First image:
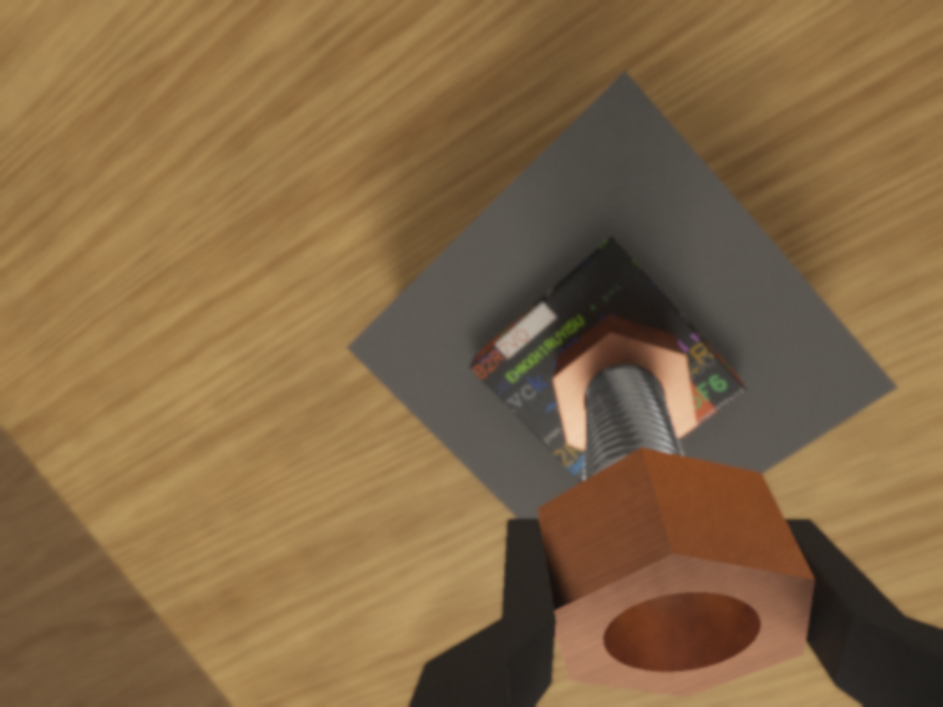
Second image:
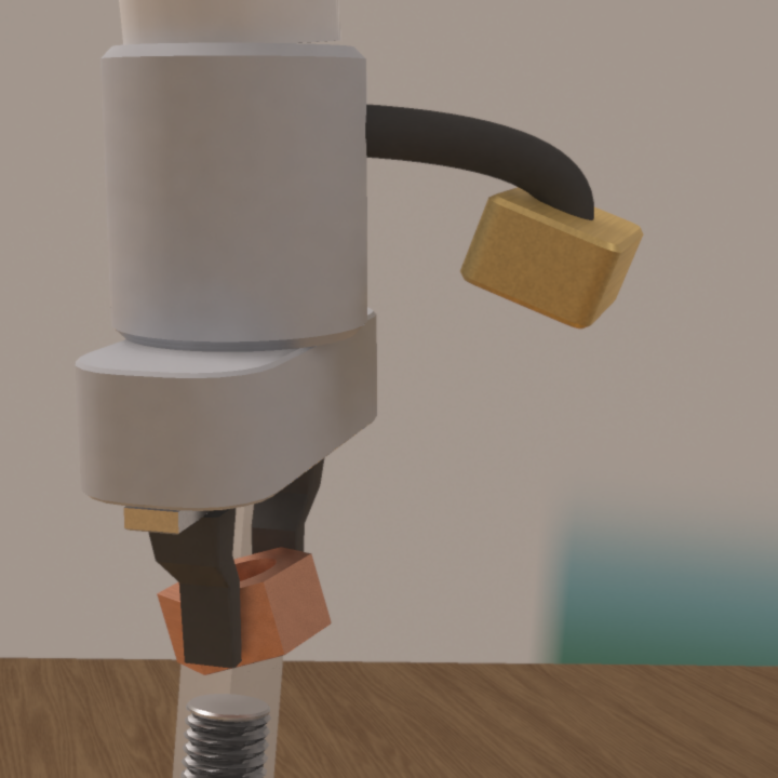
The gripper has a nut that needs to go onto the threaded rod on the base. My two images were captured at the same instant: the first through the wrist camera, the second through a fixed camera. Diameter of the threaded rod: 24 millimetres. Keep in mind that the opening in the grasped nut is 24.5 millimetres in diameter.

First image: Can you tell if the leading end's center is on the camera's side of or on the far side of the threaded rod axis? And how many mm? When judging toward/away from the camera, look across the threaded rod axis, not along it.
Camera's side, 5.9 mm
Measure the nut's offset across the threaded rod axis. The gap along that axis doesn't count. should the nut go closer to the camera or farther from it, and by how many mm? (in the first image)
farther from the camera, 5.9 mm
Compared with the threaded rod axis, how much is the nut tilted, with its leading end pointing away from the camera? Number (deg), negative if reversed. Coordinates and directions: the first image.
-20
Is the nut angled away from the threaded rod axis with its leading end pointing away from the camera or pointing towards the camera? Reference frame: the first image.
Towards
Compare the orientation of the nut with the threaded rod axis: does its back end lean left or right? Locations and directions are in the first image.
Right
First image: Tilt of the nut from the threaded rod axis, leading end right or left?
Left
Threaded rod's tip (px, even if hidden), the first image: [639, 503]
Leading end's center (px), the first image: [651, 527]
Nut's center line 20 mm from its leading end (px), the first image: [680, 632]
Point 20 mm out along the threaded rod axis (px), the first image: [647, 562]
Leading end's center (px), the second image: [254, 643]
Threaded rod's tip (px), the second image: [229, 704]
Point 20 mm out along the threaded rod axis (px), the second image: [234, 632]
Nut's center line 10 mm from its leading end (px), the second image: [244, 609]
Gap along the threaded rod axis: 17.8 mm
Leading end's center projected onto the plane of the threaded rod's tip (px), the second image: [249, 707]
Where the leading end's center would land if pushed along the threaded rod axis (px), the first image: [642, 478]
